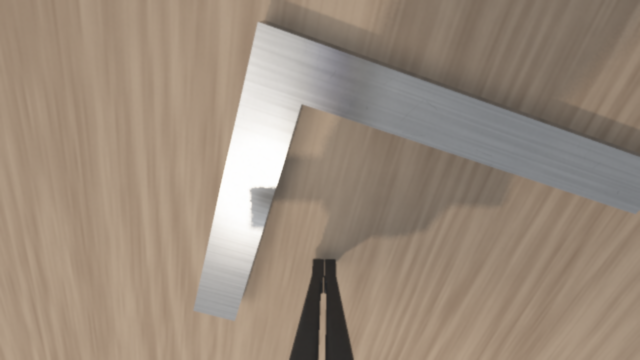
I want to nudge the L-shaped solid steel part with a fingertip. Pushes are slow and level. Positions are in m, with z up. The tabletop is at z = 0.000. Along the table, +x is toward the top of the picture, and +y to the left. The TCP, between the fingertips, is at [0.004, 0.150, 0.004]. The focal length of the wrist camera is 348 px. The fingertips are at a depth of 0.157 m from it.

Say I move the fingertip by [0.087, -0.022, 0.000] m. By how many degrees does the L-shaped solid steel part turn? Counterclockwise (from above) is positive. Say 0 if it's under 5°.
0
